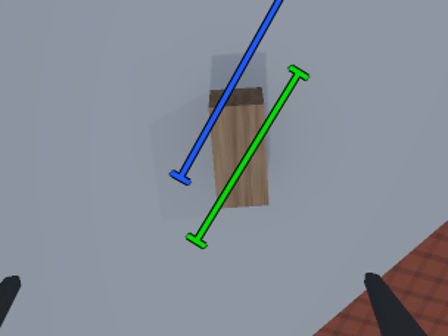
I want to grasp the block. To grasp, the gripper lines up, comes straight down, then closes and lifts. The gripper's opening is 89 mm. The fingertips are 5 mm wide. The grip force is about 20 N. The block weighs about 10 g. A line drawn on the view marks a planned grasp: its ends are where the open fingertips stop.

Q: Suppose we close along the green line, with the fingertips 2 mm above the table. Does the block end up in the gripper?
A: No.
